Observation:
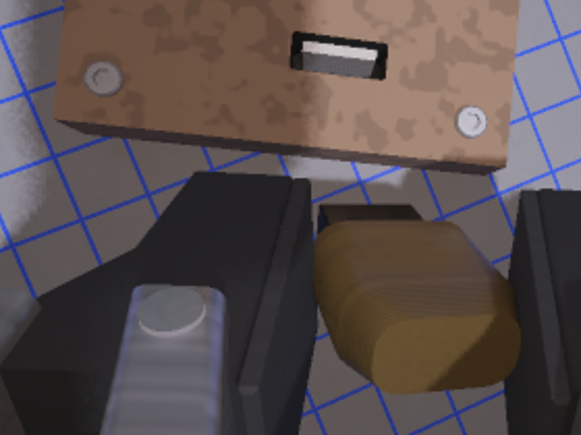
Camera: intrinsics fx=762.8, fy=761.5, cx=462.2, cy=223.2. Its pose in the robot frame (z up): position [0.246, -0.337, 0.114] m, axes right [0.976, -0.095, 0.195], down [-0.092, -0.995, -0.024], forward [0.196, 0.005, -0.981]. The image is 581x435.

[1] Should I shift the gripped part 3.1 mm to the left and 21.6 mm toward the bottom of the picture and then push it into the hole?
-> Not yet. That move goes the wrong way. Swing the gripped part's back end 9.7° to the left and 23.3° toward the top of the picture, pivoting on its lower end. Roll it 3.6° clockwise, as seen from its back end. Move the gripped part 3.1 mm to the left and 21.6 mm toward the top of the picture. Then push it straight in.
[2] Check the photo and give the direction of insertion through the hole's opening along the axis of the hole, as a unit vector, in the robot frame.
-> [0.00, 0.00, -1.00]
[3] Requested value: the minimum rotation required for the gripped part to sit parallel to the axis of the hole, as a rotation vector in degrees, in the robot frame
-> [-24, -8, 0]
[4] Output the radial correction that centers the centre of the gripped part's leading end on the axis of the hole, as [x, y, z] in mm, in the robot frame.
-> [-1.0, 21.8, 0.0]
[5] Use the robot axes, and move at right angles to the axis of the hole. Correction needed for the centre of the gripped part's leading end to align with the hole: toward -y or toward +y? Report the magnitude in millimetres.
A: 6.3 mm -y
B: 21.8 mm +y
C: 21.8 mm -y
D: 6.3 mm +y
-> B
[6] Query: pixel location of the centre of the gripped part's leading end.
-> (364, 220)
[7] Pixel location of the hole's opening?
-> (339, 56)
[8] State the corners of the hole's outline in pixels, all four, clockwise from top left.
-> (292, 30), (388, 43), (385, 81), (288, 68)
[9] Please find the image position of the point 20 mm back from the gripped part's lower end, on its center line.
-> (409, 291)
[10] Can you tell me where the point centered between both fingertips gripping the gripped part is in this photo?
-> (412, 260)
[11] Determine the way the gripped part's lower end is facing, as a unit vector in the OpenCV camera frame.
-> [-0.34, -0.37, 0.86]
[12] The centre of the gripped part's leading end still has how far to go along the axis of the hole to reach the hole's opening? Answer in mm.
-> Unclear when looking along the axis: about 2 to 13 mm. A look from the side would settle it.
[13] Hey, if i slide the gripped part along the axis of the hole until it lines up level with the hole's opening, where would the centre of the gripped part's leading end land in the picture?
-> (362, 220)
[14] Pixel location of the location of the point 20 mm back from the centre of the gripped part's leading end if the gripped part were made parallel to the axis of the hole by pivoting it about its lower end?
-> (378, 214)
